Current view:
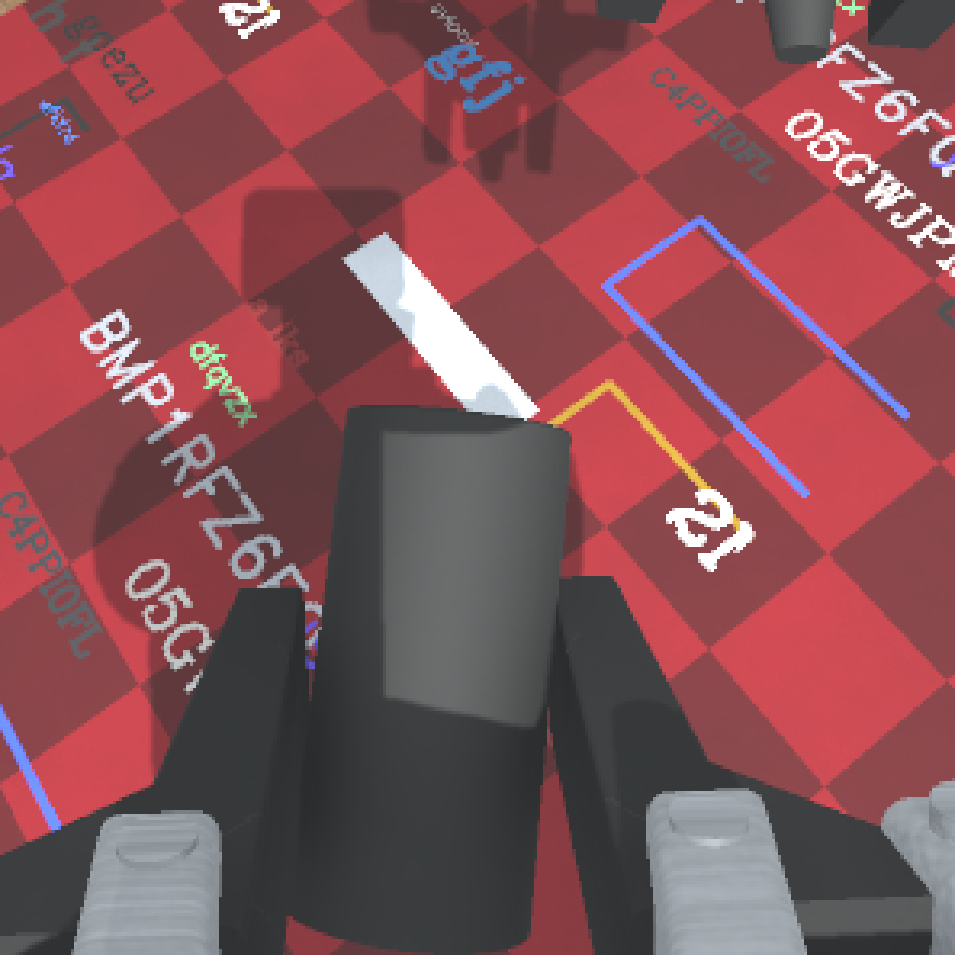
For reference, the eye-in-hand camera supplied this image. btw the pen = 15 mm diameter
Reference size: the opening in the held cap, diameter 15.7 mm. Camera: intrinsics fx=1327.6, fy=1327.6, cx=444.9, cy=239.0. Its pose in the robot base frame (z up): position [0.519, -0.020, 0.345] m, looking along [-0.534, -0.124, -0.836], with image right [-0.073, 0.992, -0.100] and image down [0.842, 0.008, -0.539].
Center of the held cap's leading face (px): (459, 422)
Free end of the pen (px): (801, 54)
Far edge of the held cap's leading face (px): (472, 434)
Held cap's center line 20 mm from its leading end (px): (434, 661)
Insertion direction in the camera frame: [0.04, -0.97, 0.23]
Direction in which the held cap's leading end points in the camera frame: [0.11, -0.97, 0.24]
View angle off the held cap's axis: 84 deg
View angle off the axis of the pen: 69 deg
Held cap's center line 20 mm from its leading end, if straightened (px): (451, 663)
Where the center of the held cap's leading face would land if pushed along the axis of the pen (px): (471, 74)

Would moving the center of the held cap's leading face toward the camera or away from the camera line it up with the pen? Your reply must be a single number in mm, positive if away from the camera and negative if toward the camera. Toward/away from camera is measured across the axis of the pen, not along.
-4

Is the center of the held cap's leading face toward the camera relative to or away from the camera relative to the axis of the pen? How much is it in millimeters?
Away, 4 mm

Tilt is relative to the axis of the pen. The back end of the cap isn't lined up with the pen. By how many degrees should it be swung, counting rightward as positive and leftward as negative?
+4°

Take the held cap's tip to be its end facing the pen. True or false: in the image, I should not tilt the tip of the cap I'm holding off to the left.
False

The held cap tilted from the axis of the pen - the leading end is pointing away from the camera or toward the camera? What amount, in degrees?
Away, 1 deg

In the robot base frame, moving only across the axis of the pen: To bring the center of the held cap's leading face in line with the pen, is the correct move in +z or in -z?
+z

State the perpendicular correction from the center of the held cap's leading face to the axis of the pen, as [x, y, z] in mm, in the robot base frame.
[1.4, 29.2, 4.0]

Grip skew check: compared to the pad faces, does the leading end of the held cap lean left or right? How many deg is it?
Right, 8 deg
